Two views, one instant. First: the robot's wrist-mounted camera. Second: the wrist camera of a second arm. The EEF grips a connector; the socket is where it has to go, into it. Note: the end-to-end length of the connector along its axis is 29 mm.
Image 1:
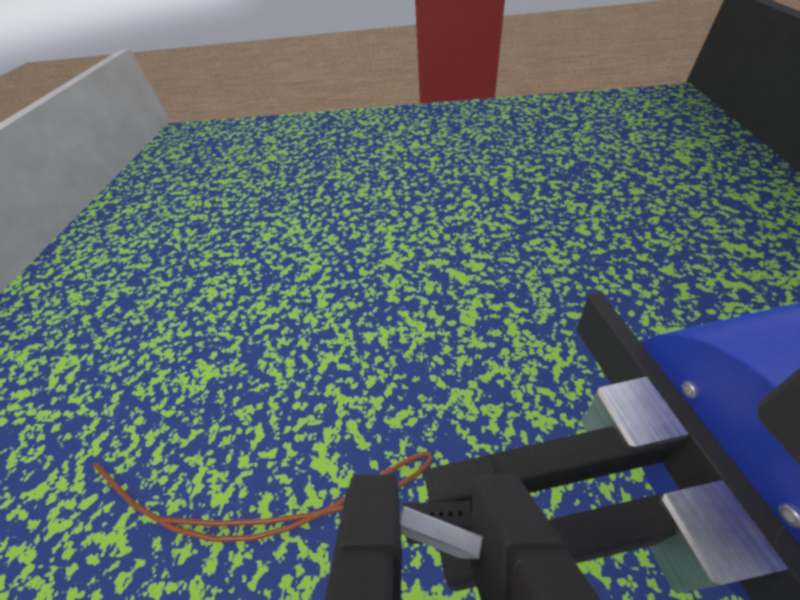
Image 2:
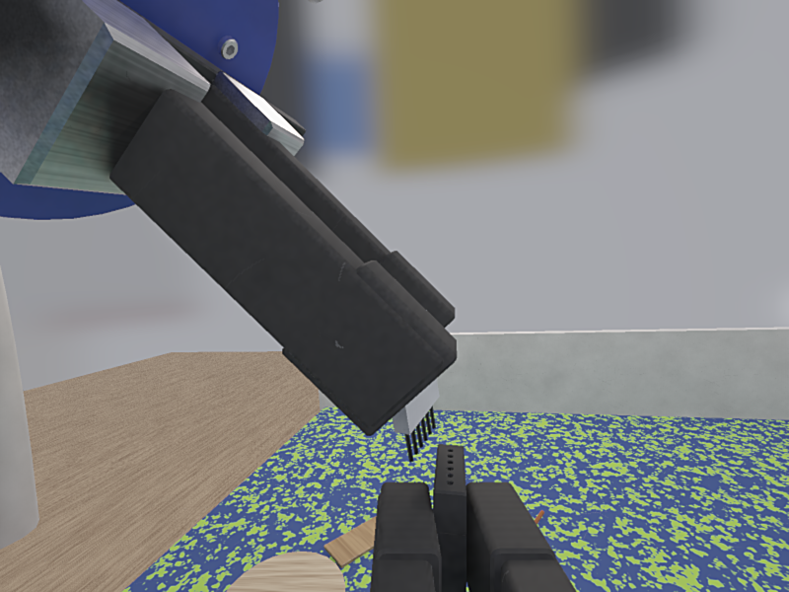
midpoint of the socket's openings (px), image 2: (450, 465)
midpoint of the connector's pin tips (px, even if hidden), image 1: (425, 537)
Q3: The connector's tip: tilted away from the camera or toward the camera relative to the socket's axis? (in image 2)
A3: away
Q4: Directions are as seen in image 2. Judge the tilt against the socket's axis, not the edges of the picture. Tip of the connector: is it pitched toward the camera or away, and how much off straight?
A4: Away, 6°
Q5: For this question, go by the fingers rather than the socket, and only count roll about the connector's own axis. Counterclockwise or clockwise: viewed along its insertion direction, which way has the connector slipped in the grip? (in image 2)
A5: It has slipped clockwise in the grip.
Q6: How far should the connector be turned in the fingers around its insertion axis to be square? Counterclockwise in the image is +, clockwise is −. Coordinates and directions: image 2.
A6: 19°
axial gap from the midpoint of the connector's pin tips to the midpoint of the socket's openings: 2.8 mm
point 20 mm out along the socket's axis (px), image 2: (450, 371)
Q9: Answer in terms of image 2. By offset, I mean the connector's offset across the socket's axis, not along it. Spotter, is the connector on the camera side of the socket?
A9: No
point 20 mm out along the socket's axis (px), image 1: (436, 493)
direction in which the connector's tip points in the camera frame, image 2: [0.16, 0.97, 0.16]
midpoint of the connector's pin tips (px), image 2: (423, 443)
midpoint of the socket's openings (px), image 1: (436, 514)
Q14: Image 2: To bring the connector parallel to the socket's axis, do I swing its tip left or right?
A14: left
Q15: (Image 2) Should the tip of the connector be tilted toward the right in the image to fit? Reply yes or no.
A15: no
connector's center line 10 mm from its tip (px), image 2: (416, 401)
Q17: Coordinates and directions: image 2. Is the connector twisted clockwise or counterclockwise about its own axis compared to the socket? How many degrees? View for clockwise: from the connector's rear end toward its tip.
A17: 19° clockwise
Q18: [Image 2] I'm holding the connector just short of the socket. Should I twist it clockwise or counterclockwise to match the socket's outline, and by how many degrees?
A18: Counterclockwise, 19 degrees.
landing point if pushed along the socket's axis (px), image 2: (423, 455)
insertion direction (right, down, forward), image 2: [0.01, 1.00, 0.07]
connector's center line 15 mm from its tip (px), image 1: (432, 534)
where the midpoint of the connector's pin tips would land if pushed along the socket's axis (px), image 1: (426, 539)
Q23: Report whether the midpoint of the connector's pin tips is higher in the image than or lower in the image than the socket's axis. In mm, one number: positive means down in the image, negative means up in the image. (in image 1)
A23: 5.9
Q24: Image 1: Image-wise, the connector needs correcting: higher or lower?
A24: Higher
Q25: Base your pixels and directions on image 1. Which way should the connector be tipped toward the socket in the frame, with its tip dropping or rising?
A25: dropping
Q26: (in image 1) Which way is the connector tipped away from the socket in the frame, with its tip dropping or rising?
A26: rising
